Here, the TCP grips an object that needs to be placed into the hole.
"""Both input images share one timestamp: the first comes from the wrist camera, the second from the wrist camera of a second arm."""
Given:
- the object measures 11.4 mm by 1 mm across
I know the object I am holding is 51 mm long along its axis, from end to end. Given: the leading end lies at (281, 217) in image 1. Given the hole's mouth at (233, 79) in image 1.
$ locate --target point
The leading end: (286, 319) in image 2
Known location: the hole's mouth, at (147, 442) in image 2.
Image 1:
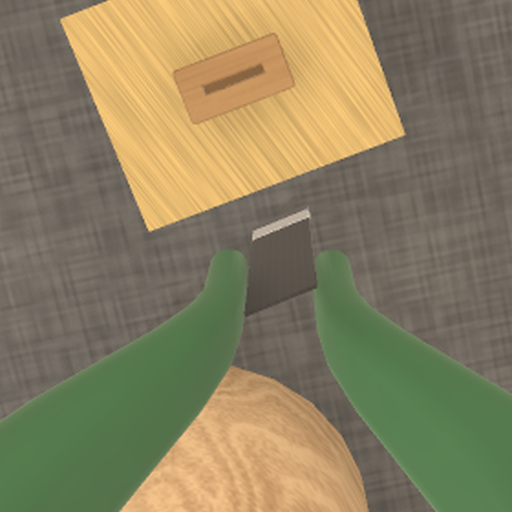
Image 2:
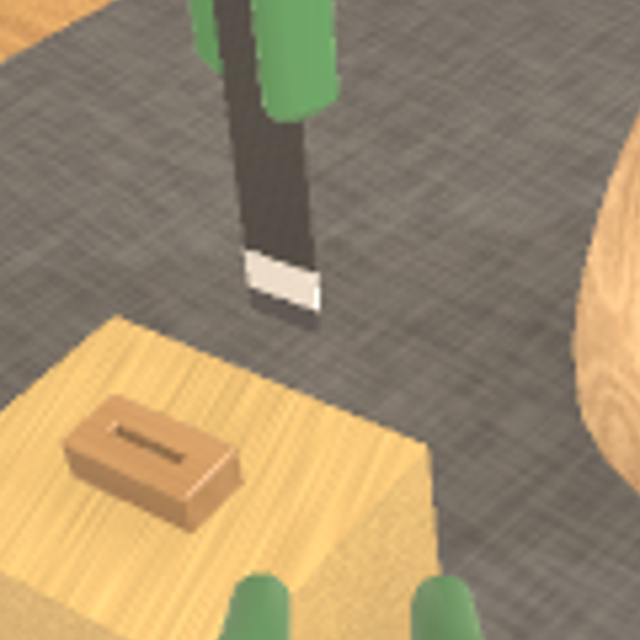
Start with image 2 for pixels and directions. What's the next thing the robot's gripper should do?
Swing the object's rear end 2.9 degrees left, pivoting on its leading end. Move the object 21.6 mm left and 18.4 mm towards the camera. Then push it straight in.
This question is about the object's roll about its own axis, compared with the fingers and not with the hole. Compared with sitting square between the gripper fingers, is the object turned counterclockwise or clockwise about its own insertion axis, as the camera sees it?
Counterclockwise
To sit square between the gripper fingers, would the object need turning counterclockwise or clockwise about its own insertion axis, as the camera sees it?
Clockwise
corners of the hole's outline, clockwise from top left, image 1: (203, 86), (261, 64), (264, 72), (206, 94)
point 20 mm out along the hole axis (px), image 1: (227, 83)
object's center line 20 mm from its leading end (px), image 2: (272, 195)
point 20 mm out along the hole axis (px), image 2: (113, 322)
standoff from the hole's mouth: 0.3 mm
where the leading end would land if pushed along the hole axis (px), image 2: (286, 321)
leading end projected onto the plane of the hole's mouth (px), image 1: (281, 217)
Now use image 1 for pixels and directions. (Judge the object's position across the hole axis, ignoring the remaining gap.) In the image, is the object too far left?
No
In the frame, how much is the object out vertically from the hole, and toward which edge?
26.9 mm, toward the bottom edge
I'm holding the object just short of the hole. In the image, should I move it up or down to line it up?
up
